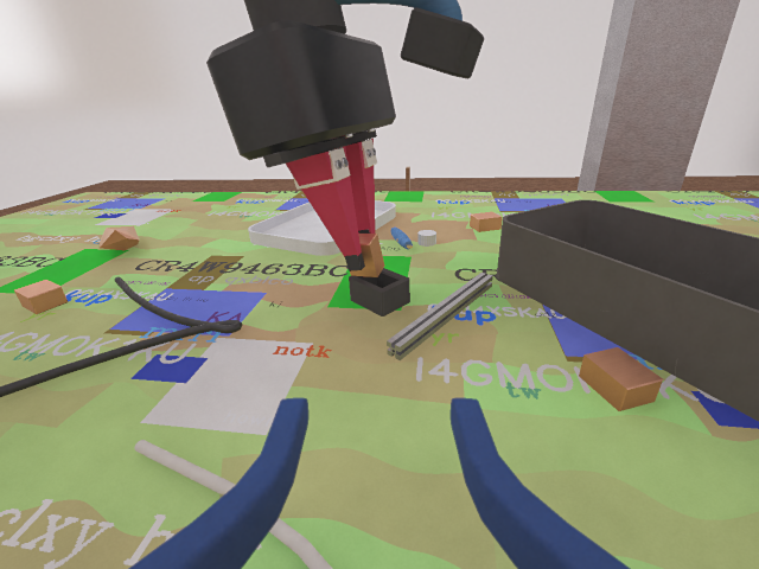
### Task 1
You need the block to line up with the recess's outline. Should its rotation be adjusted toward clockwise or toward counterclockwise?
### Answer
It should be adjusted toward clockwise.
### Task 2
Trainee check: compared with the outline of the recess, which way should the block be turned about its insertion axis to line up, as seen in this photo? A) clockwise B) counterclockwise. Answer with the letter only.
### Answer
A
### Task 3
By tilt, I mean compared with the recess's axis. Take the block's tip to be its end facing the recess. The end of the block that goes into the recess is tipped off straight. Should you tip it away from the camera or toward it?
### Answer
toward
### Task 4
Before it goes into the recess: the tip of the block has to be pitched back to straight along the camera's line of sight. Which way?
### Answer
Toward the lens
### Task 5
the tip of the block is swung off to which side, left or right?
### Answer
right
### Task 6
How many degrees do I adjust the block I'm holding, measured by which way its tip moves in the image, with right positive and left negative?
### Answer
-10°
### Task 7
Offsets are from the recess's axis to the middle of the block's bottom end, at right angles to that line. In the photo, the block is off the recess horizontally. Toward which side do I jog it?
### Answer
The right side
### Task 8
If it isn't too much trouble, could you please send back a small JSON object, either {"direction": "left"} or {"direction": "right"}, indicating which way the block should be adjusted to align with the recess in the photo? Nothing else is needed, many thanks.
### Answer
{"direction": "right"}
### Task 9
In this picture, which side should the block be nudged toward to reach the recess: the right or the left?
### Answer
It should be nudged toward the right.
